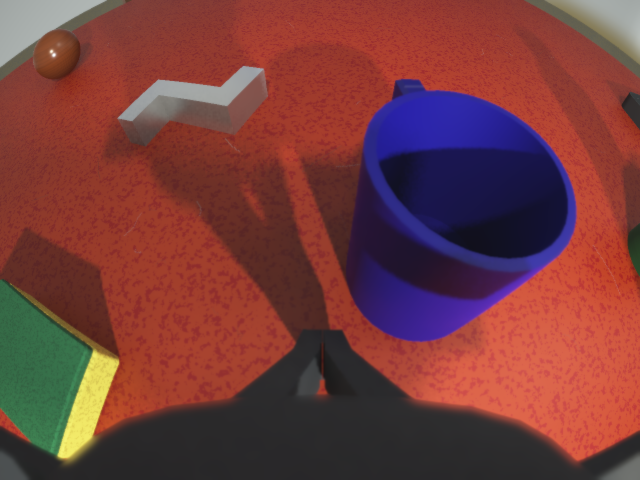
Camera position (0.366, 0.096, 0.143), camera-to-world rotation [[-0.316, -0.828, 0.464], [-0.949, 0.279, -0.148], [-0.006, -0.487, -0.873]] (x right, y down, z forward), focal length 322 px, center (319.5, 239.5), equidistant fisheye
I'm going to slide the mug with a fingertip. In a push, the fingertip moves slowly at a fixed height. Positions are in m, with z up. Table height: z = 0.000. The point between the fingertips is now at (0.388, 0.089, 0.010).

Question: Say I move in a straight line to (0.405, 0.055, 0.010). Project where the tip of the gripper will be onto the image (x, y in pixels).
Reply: (382, 286)

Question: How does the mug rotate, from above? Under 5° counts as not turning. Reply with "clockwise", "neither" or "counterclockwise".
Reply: neither
